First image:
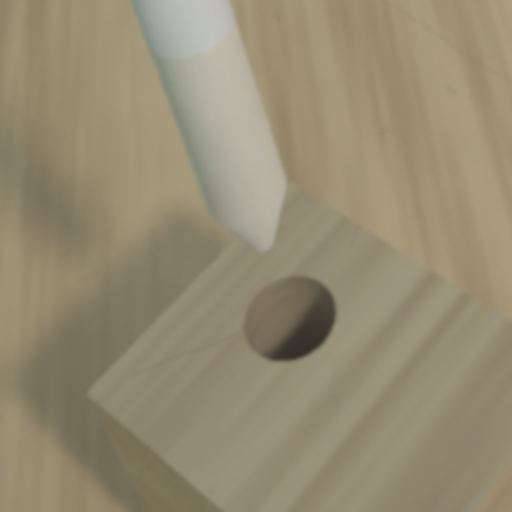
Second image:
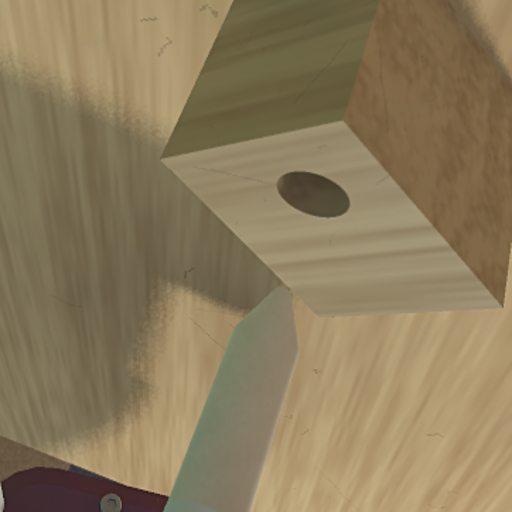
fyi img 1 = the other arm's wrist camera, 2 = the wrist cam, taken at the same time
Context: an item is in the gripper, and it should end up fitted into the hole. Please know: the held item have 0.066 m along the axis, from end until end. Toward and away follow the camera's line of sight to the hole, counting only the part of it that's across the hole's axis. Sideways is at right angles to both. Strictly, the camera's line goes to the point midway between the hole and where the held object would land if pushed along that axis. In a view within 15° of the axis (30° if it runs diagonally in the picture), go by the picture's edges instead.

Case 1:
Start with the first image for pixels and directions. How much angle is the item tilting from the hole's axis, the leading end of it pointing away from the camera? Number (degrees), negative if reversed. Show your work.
If it were straight, the item would be seen about 38° from end-on
It's seen about 45° from end-on
Its rear end leans 45 - 38 = 7° farther from the camera, so its leading end points closer to the camera
Answer: -7
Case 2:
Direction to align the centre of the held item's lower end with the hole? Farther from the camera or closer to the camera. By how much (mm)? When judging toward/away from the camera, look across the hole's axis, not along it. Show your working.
The first image: leading end at (263, 243), hole at (290, 317)
The second image: leading end at (283, 291), hole at (313, 194)
Let g be the gap along the axis, d the offset away from the first image's camera, and s the offset to the right in the first image
s ≈ -0.1 mm
In the first image it looks 8.6 mm out along the axis: 0.58 g + 0.82 d = 8.6
In the second image it looks 14.1 mm out along the axis: 0.85 g - 0.51 d - 0.13 s = 14.1
Solving: g = 16.1 mm, d = -0.9 mm
Answer: Farther, 0.9 mm
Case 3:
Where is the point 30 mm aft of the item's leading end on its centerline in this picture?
(195, 44)
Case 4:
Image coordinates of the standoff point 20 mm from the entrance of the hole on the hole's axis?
(255, 216)
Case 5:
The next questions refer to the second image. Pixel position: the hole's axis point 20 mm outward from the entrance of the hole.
(275, 313)
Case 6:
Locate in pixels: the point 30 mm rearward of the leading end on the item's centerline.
(209, 503)
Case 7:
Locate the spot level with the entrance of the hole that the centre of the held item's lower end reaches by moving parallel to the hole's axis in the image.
(312, 198)
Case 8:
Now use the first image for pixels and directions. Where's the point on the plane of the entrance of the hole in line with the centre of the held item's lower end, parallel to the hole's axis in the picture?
(291, 323)
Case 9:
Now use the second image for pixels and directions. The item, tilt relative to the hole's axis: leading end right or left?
Right
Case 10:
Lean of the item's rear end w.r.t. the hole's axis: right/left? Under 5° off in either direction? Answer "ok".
ok
